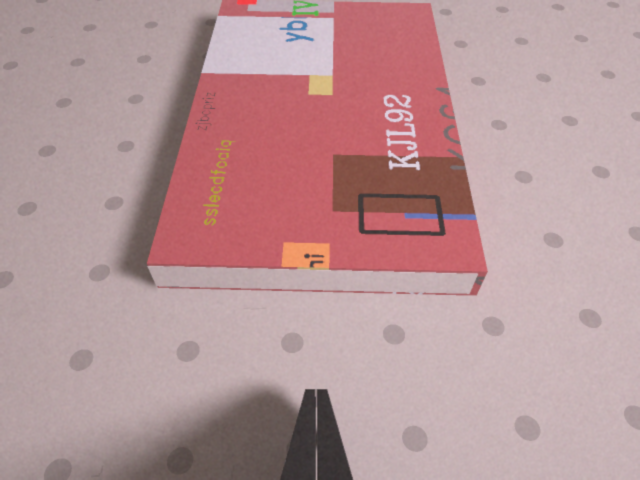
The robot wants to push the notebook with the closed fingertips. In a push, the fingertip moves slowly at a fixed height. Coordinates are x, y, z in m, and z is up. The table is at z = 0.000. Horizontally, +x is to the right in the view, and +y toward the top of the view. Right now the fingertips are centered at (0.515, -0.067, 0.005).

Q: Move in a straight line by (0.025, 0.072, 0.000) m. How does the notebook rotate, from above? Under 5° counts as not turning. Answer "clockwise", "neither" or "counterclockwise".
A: counterclockwise

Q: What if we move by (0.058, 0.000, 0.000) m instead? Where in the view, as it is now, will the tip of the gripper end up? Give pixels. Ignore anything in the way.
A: (593, 412)

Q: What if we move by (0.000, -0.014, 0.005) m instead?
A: (315, 479)
